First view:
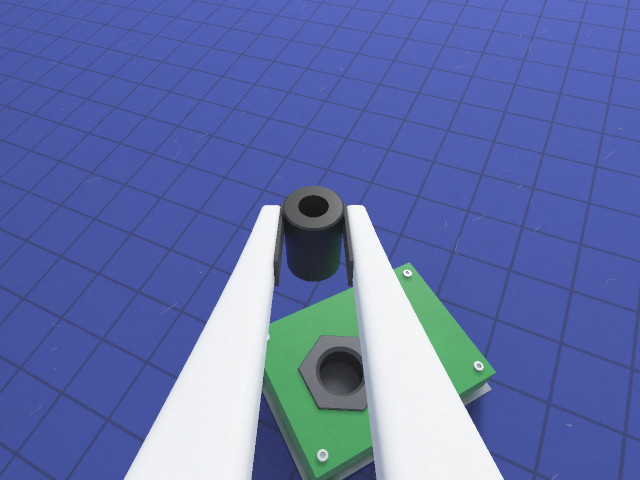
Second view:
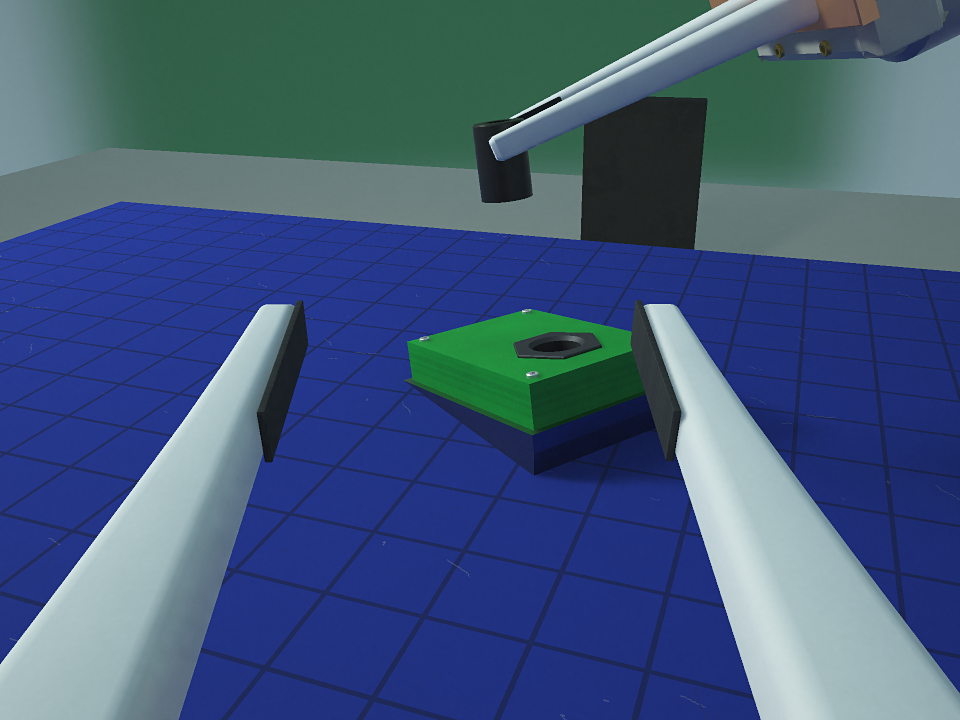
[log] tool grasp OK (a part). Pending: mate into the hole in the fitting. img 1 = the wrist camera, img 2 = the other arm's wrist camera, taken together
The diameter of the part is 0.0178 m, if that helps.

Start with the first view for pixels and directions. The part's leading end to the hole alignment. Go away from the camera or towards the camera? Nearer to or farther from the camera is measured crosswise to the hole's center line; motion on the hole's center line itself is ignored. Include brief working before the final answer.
The first view: leading end at x=313, y=259, hole at x=341, y=370
The second view: leading end at x=507, y=197, hole at x=556, y=343
Let g be the gap along the axis, d the offset away from the first view's camera, and s the offset to the right in the first view
s ≈ -16.3 mm
In the first view it looks 31.8 mm out along the axis: 0.38 g + 0.92 d + 0.1 s = 31.8
In the second view it looks 51.4 mm out along the axis: 0.96 g + 0.28 s = 51.4
Solving: g = 58.3 mm, d = 12.3 mm
Final answer: towards
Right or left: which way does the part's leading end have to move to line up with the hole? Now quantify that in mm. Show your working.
Leading end at x=313, y=259, hole at x=341, y=370
Gap along the axis ≈ 58.1 mm
Pushed straight in, it lands at x=307, y=337
Its miss has a component of 38.4 px left
Scale that way ≈ 2.36 px/mm
Offset = 38.4 / 2.36 = 16.3 mm
Final answer: right, 16.3 mm
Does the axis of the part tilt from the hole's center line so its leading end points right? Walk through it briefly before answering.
Leading end at x=313, y=259
20 mm back along its center line: x=313, y=218
If it were straight, that would be at x=316, y=219
The difference has a component of 3.2 px left
At about 3.38 px/mm, that's 3.2 / 3.38 = 0.9 mm
Its rear end leans asin(0.9 / 20) = 3° that way, so its leading end points right
Final answer: yes
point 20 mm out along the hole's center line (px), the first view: x=346, y=350
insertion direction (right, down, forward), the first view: [-0.05, 0.62, 0.78]
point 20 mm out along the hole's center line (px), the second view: x=551, y=292
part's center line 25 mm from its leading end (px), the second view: x=498, y=123
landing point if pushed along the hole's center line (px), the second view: x=523, y=358
